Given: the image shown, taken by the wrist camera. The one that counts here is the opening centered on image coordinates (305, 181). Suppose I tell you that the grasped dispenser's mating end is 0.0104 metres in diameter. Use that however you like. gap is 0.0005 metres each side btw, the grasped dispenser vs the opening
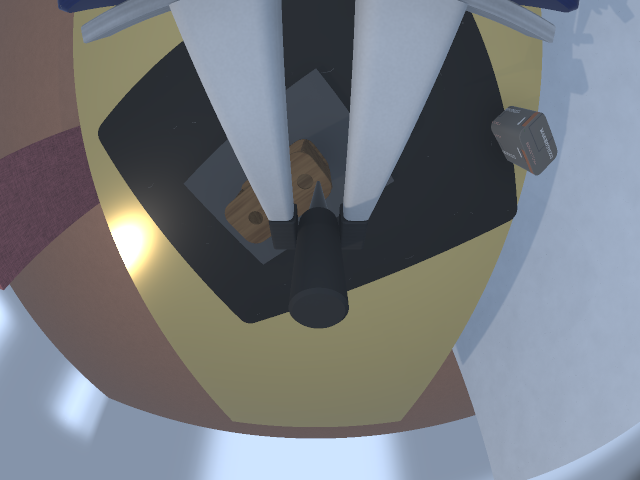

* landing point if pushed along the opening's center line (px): (318, 168)
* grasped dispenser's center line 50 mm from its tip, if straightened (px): (318, 224)
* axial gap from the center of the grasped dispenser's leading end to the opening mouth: 28.1 mm
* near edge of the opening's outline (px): (305, 173)
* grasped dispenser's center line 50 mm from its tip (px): (318, 224)

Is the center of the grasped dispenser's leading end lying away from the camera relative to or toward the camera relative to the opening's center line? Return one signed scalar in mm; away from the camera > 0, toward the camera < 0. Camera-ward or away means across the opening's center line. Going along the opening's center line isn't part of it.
-10.0

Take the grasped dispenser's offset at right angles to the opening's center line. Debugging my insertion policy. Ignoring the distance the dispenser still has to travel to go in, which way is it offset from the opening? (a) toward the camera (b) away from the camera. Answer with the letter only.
a
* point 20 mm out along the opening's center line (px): (303, 192)
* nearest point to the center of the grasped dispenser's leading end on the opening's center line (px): (302, 197)
